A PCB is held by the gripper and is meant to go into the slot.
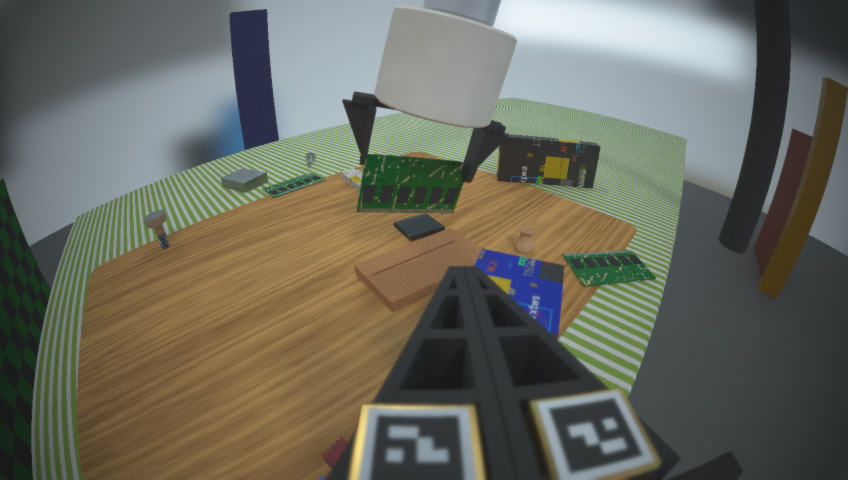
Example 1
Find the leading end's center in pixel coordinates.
(407, 212)

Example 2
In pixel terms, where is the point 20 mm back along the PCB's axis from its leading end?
(412, 191)

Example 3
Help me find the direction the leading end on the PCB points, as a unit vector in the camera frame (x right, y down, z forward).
[-0.24, 0.79, 0.56]

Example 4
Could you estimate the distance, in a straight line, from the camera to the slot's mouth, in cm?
28.6 cm

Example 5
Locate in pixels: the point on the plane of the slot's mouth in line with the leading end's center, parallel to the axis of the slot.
(408, 252)

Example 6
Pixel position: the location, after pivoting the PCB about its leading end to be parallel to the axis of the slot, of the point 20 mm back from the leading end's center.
(406, 189)

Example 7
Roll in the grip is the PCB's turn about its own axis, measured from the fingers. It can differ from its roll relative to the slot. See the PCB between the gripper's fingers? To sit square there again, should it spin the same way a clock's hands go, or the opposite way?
It should spin the same way as a clock's hands, by 14°.

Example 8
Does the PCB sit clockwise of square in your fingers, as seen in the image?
No

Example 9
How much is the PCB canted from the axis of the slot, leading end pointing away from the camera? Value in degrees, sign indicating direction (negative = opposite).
+5

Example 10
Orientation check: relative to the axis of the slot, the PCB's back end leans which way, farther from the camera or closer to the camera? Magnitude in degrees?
5 deg closer

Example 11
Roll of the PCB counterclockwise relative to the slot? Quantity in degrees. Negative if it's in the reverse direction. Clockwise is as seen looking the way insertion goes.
-15

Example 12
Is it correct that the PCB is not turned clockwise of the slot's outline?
No

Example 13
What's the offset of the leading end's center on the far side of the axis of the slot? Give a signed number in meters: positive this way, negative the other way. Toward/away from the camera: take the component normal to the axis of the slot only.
+0.0072

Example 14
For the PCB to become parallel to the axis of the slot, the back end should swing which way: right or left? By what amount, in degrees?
14 deg left

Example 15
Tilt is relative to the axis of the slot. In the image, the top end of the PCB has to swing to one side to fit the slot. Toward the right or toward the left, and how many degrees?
Toward the left, 14°
